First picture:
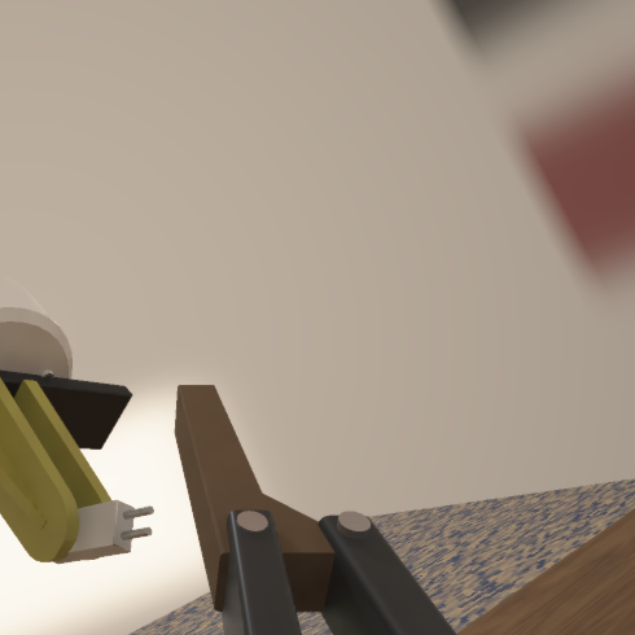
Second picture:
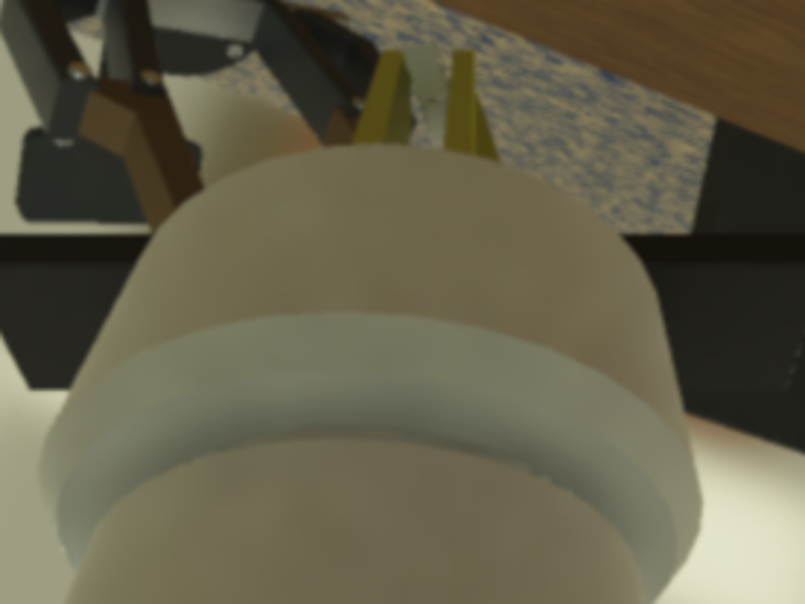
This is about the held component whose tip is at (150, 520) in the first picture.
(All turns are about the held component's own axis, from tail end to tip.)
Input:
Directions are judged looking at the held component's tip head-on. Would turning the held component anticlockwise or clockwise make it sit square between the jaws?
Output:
Anticlockwise
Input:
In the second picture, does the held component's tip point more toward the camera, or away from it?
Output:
Away
